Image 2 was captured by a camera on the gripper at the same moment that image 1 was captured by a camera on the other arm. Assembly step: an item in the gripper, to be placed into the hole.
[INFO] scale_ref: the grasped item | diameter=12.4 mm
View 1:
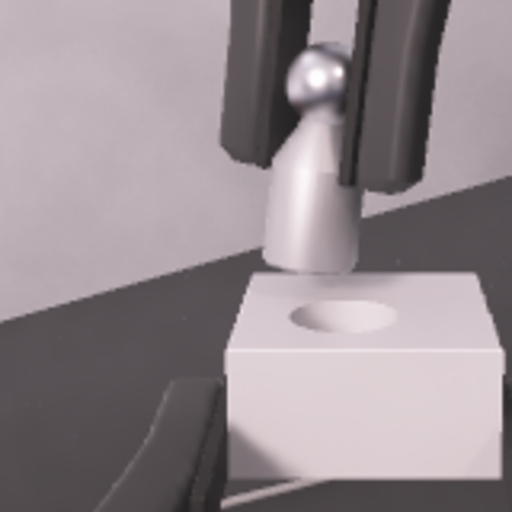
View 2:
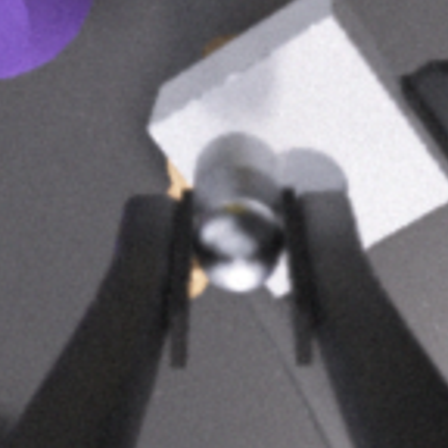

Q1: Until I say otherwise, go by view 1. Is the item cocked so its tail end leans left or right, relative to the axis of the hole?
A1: right
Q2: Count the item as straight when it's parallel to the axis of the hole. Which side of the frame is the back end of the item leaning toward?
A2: Right
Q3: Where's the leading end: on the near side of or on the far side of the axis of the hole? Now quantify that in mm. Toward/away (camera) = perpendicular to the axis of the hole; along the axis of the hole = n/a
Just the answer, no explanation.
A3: far side, 9.4 mm
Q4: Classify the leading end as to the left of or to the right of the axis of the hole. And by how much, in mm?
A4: left, 4.6 mm
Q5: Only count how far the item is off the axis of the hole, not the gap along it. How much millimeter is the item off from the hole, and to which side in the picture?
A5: 4.6 mm to the left
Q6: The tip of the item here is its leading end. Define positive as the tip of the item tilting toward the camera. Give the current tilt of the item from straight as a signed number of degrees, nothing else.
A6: 2
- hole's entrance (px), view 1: (344, 315)
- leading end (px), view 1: (308, 264)
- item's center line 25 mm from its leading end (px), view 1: (329, 75)
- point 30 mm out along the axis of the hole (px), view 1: (343, 76)
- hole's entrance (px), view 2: (302, 189)
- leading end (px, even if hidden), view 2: (237, 171)
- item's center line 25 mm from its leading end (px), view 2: (238, 248)
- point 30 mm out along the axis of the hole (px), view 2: (298, 306)
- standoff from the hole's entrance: 4.3 mm
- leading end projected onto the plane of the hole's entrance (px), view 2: (238, 158)
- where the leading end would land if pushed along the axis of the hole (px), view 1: (309, 295)
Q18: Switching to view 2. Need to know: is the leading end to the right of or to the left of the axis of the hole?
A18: left
